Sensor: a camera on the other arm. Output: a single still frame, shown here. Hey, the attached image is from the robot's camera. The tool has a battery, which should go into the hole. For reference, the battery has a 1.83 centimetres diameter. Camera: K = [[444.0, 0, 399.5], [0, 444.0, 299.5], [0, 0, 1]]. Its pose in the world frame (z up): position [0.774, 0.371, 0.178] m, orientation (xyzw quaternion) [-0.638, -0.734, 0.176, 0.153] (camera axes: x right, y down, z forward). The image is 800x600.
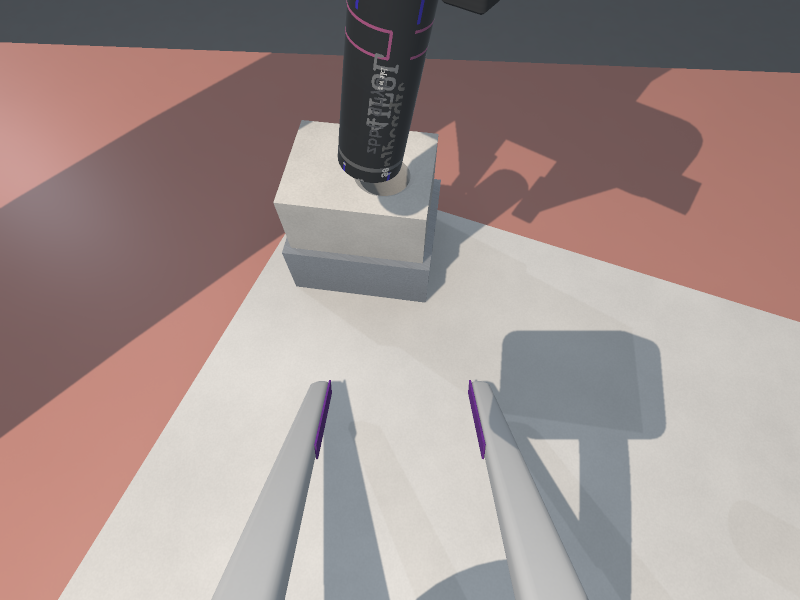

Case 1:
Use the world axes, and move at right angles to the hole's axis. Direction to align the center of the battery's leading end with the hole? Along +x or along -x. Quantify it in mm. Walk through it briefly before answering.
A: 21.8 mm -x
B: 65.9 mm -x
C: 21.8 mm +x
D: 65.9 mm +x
Move right ≈ 4.5 mm, along [-0.21, 0.98, 0.00]
Move to the far side ≈ 21.3 mm, along [-0.98, -0.21, 0.00]
x: 4.5 × -0.21 + 21.3 × -0.98 = -21.8 mm
Final answer: A

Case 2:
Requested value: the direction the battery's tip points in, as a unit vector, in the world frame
[0.08, -0.16, -0.98]

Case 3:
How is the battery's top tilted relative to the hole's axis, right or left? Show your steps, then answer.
Tip at (369, 160)
30 mm back along its center line: (384, 59)
If it were straight, that would be at (361, 62)
The difference has a component of 22.4 px right
At about 4.43 px/mm, that's 22.4 / 4.43 = 5.1 mm
Its top leans asin(5.1 / 30) = 10° that way, so its tip points left
Final answer: Right

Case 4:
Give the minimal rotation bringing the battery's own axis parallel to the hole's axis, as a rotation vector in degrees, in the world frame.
[9, 4, 0]

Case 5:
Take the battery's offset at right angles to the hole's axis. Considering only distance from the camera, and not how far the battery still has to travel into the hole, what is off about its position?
It is too close to the camera

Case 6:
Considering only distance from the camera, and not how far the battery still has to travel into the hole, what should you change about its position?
Move it farther from the camera

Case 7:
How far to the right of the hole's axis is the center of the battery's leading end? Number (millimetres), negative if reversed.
-4.5

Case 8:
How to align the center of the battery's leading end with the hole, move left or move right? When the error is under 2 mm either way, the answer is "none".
Right

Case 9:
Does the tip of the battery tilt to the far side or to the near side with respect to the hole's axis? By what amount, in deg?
2° to the near side
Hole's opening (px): (384, 172)
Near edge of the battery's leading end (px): (371, 183)
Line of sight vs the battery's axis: 48°
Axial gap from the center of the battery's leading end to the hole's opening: 27.8 mm
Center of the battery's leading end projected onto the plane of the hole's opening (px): (374, 220)
